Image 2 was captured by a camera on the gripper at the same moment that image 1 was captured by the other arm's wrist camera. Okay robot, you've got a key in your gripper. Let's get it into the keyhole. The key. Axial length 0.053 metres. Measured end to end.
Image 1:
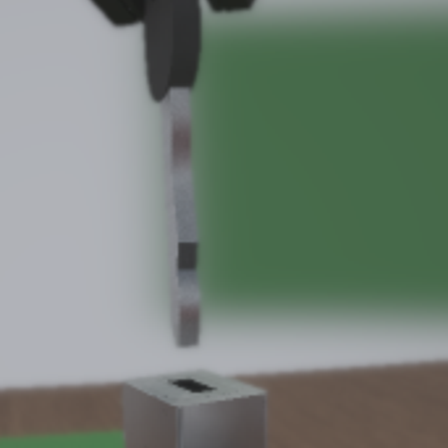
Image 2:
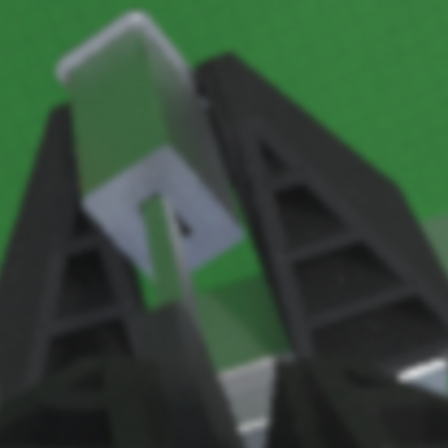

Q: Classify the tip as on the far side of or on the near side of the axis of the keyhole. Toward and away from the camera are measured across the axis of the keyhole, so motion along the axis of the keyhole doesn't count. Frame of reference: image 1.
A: Far side

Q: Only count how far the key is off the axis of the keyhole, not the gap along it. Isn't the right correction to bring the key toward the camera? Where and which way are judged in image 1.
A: Yes

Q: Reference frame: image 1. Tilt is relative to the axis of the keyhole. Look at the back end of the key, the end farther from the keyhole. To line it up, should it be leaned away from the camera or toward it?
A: Toward it

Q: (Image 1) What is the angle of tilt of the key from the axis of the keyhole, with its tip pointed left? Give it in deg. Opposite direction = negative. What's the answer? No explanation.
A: -1

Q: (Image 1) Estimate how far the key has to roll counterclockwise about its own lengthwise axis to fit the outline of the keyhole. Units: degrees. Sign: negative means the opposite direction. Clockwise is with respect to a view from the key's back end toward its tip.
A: +14

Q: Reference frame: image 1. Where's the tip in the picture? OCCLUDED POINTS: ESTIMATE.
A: (187, 347)

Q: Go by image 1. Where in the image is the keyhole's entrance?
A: (191, 386)

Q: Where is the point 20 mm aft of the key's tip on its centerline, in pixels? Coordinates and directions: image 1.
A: (180, 192)

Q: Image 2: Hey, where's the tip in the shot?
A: (161, 213)

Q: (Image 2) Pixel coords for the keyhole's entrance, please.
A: (164, 219)

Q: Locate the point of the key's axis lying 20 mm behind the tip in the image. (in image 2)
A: (177, 294)

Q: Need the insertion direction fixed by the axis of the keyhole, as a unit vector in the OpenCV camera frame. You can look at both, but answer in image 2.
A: [-0.01, -0.38, 0.92]

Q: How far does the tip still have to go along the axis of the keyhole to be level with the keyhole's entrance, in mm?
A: 4 mm

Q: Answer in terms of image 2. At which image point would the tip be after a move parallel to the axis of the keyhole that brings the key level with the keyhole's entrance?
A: (156, 194)

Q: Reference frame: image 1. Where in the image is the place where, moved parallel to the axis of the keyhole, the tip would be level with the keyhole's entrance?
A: (188, 379)
